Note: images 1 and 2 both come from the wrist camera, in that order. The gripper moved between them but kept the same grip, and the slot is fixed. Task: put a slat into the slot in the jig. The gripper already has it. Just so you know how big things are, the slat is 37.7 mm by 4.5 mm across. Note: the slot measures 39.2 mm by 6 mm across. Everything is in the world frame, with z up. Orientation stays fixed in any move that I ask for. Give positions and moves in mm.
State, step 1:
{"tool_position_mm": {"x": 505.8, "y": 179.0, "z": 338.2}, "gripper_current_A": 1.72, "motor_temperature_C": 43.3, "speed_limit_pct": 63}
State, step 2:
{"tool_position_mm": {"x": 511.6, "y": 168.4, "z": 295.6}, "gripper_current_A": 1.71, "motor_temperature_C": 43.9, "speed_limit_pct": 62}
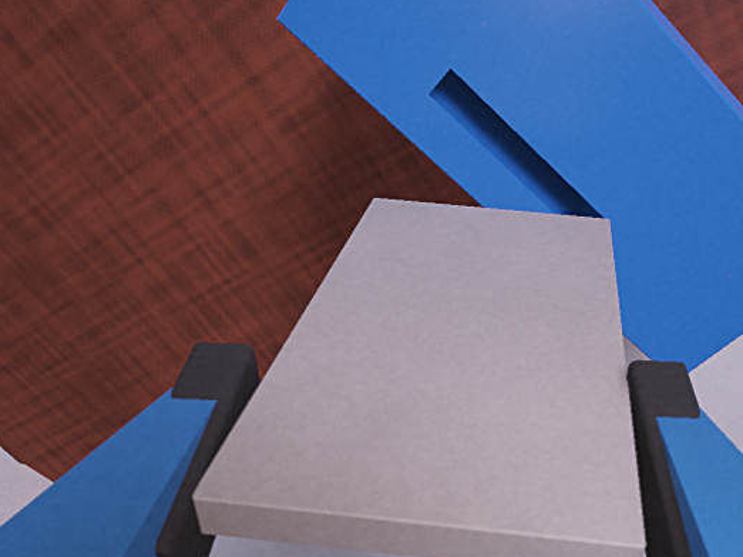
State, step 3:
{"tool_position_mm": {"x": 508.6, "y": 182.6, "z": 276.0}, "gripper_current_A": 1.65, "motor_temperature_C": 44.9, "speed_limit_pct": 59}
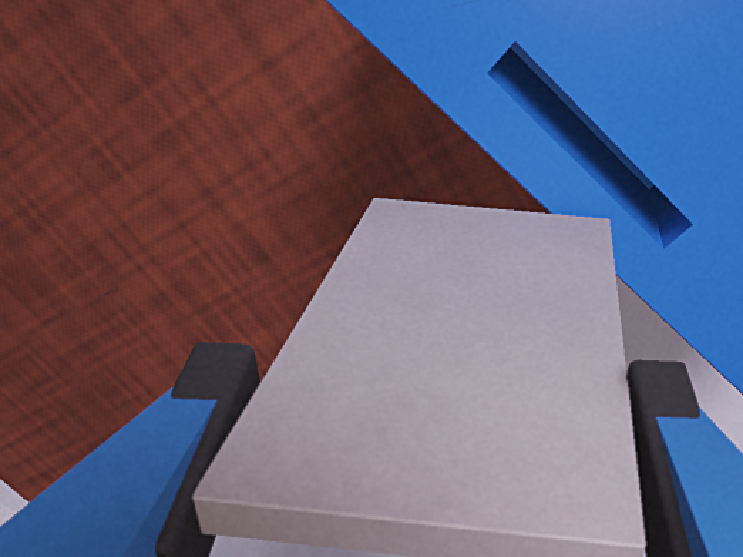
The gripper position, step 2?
{"x": 511.6, "y": 168.4, "z": 295.6}

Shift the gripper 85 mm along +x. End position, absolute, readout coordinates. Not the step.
{"x": 593.6, "y": 182.6, "z": 276.0}

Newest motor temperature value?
44.9 C
